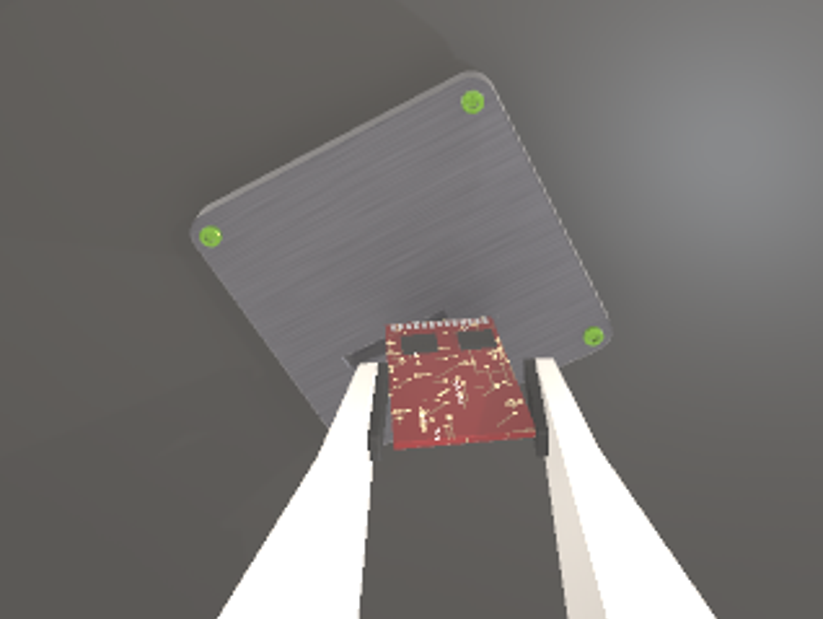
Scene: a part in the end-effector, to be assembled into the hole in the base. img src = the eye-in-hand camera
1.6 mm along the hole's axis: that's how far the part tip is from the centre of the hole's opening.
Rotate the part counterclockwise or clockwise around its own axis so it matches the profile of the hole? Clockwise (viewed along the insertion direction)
counterclockwise
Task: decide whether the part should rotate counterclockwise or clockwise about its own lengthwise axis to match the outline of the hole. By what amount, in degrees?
counterclockwise, 26°
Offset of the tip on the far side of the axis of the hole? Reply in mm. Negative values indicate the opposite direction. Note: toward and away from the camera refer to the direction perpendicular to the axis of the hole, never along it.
-6.7
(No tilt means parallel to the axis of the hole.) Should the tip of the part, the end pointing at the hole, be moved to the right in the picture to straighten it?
Yes
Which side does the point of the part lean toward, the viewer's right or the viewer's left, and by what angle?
The viewer's left, 5°
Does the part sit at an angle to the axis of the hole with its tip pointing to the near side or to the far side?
far side
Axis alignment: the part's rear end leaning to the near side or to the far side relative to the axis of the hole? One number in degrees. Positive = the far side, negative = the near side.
-7
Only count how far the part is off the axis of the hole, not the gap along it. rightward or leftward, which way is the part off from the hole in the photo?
rightward
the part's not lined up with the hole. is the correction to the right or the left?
to the left
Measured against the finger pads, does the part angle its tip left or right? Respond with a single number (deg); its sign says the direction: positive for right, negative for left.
-6
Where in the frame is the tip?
(438, 323)
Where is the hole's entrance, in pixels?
(396, 340)
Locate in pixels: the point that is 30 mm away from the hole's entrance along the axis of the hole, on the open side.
(390, 406)
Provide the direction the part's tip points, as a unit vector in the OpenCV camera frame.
[-0.13, -0.32, 0.94]
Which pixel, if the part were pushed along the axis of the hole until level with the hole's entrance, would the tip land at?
(438, 320)
